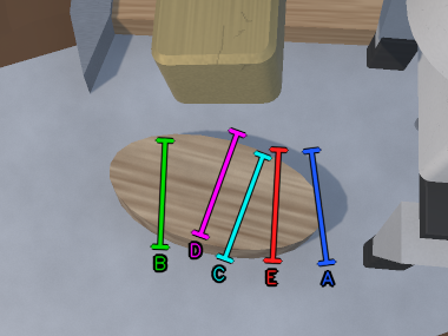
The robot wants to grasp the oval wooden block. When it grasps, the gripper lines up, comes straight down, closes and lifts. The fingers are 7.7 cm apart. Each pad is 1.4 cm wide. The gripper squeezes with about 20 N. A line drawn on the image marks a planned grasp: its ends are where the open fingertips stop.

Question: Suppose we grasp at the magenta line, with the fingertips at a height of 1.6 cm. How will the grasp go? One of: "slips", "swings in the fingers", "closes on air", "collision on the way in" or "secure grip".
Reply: collision on the way in
